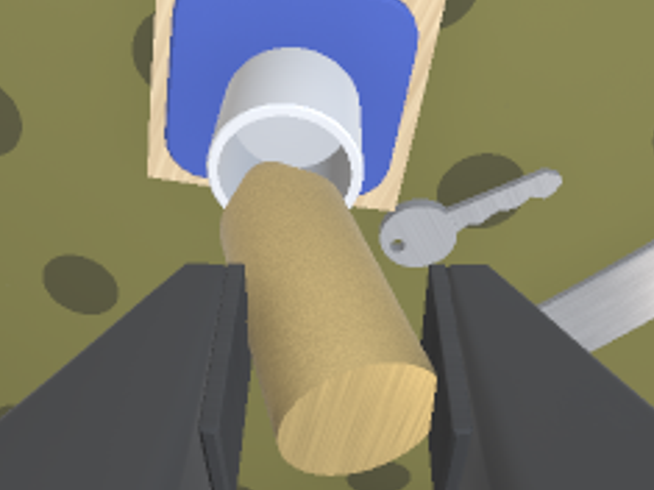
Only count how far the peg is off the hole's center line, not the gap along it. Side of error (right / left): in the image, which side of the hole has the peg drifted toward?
Left
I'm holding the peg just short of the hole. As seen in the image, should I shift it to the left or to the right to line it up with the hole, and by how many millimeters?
To the right, 2.7 mm
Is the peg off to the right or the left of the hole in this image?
The left
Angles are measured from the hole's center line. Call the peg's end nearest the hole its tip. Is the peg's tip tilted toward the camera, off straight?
No.
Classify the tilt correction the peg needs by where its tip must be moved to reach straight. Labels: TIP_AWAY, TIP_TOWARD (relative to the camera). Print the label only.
TIP_TOWARD
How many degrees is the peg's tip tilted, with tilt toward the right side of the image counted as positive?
-16.2°
